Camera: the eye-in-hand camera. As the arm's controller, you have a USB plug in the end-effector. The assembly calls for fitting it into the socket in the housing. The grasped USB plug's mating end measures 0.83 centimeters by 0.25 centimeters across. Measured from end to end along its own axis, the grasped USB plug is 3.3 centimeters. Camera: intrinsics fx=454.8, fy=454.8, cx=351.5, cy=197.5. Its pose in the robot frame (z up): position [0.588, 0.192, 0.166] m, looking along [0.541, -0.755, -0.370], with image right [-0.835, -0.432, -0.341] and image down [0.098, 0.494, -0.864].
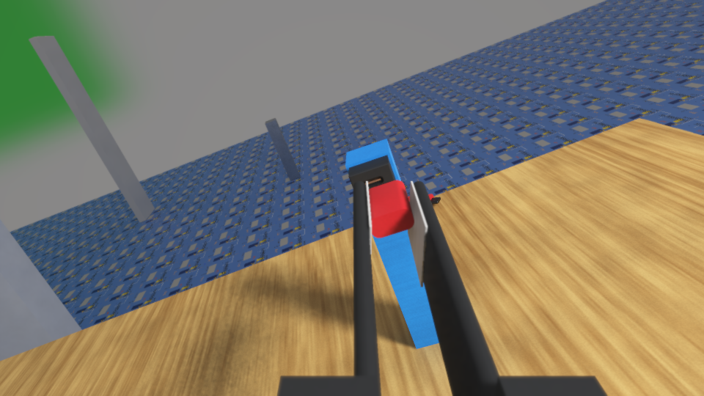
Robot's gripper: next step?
Shift the USB plug 4.5 mm to the left and 2.4 mm away from the viewer. Then push it straight in.
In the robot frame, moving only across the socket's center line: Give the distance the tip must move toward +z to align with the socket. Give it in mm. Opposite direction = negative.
-1.3
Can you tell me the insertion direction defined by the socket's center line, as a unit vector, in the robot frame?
[0.44, -0.90, 0.00]
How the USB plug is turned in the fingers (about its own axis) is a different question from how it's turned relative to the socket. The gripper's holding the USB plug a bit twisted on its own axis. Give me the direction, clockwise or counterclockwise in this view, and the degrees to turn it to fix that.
Clockwise, 20°
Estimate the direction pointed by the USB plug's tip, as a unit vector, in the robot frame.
[0.46, -0.89, 0.00]
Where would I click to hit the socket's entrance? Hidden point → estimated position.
[373, 182]
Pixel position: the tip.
[384, 185]
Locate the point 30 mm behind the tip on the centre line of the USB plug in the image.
[391, 220]
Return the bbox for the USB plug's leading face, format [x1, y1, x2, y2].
[374, 180, 395, 190]
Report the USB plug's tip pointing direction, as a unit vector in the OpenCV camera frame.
[0.00, -0.40, 0.92]
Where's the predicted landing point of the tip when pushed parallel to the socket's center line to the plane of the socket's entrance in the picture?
[383, 175]
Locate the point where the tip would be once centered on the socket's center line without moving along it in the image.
[373, 192]
